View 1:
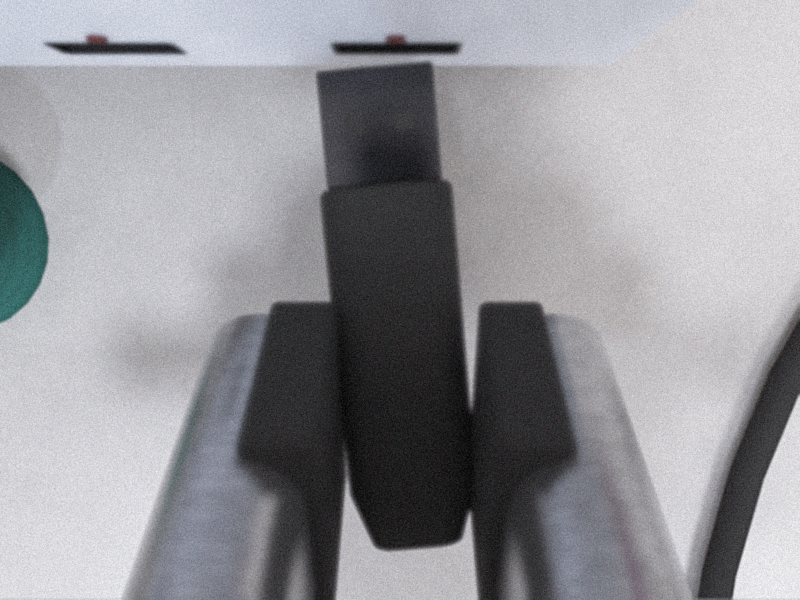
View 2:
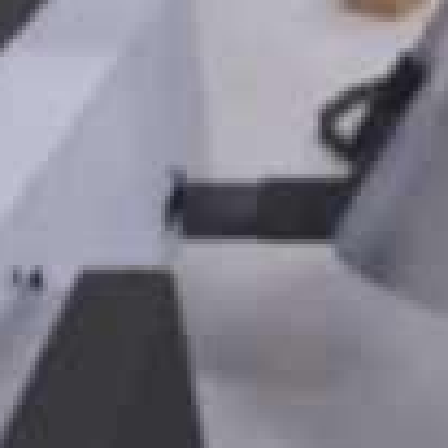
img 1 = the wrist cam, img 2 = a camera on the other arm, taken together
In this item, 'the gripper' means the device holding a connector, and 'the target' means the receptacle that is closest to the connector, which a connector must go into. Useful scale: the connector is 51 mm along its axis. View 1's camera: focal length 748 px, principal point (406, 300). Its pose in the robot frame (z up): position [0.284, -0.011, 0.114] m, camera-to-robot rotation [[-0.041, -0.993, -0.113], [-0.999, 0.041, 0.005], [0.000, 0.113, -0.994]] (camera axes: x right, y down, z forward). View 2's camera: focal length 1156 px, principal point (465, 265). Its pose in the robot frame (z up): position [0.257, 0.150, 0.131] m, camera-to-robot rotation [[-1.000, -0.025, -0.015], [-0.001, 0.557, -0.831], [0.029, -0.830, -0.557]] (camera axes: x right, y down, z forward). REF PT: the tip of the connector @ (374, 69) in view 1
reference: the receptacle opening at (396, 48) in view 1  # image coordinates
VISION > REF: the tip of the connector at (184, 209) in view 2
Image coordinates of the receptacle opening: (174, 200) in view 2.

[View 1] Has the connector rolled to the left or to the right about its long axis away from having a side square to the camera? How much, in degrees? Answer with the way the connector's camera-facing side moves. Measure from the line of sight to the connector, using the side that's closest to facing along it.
1.4° left
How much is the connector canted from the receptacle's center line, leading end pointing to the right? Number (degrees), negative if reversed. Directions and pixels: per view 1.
-5.1
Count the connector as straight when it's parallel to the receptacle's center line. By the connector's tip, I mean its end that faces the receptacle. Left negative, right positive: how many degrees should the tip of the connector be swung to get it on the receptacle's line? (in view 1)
5.1°
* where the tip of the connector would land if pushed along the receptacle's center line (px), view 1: (374, 49)
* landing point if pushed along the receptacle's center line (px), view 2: (171, 209)
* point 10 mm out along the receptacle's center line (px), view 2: (236, 203)
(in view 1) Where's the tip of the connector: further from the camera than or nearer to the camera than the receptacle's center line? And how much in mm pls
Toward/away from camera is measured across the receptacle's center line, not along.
0 mm
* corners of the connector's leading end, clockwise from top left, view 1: (315, 71), (432, 60), (431, 68), (320, 79)
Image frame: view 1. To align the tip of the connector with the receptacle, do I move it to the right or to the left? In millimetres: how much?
2 mm right
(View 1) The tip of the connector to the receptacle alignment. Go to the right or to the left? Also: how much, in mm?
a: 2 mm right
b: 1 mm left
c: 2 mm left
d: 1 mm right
a
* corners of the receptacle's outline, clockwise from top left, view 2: (182, 169), (185, 194), (166, 233), (163, 207)
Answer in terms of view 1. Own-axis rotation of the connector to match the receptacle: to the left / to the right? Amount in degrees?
0.0°
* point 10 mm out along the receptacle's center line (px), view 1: (396, 146)
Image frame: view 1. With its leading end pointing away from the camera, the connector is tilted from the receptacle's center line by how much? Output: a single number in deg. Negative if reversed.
0.4
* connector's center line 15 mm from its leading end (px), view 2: (279, 209)
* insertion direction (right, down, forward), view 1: [0.00, -0.99, -0.11]
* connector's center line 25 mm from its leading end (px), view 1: (396, 306)
